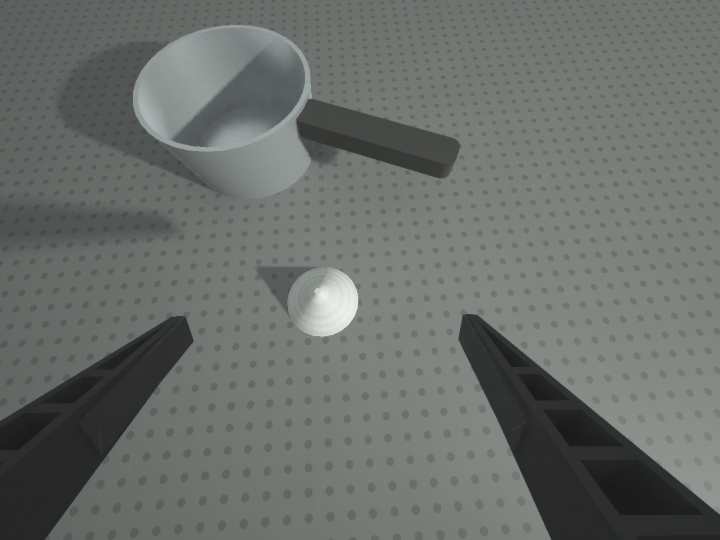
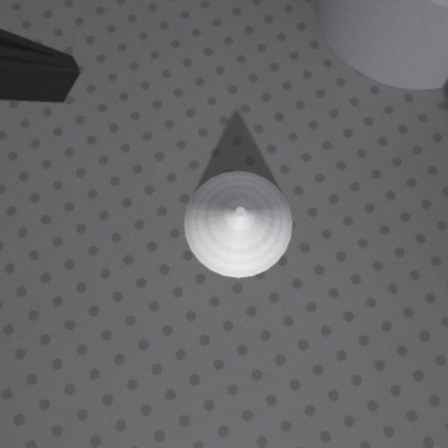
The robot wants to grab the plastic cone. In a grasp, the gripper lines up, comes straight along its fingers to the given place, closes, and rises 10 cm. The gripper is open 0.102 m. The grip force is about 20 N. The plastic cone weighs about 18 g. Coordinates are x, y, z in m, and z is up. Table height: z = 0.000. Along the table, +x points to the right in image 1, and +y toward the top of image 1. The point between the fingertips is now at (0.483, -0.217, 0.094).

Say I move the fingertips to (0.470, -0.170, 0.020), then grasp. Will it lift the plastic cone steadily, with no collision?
No

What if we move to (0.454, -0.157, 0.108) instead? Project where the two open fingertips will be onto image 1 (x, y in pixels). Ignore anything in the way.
(126, 173) and (380, 171)

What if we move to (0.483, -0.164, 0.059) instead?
(245, 242) and (427, 241)

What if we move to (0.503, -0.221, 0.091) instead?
(243, 340) and (509, 338)

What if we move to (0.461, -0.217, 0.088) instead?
(143, 330) and (399, 329)

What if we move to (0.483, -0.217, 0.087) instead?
(200, 331) and (454, 329)

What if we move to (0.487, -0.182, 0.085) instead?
(225, 254) and (451, 252)

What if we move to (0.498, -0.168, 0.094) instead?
(246, 216) and (480, 214)

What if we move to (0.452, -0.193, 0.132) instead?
(13, 225) and (382, 222)
